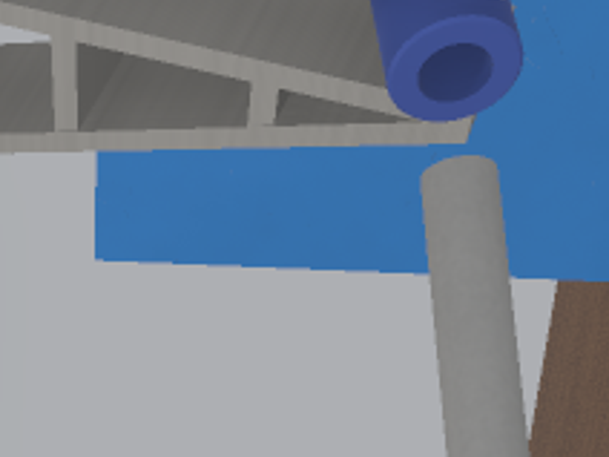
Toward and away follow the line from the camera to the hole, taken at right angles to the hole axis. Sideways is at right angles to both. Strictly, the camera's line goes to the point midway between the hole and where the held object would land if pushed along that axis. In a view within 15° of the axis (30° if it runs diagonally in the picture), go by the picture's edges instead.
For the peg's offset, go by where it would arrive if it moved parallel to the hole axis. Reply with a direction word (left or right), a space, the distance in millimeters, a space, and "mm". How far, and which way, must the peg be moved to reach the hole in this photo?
right 2 mm
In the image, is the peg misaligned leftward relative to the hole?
Yes
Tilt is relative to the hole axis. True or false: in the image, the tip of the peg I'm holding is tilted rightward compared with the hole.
True
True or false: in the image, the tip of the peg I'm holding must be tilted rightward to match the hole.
False
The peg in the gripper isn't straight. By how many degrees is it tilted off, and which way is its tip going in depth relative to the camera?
15°, tip toward the camera
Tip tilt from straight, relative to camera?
15° toward the camera.
